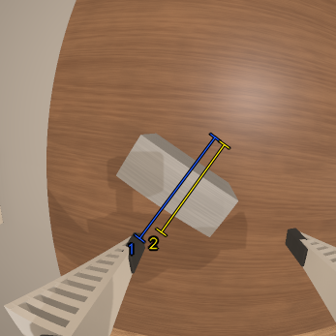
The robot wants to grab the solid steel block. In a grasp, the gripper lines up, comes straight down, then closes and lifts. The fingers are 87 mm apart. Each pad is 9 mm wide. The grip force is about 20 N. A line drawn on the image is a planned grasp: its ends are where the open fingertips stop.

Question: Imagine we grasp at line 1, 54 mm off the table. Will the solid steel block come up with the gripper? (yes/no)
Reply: no
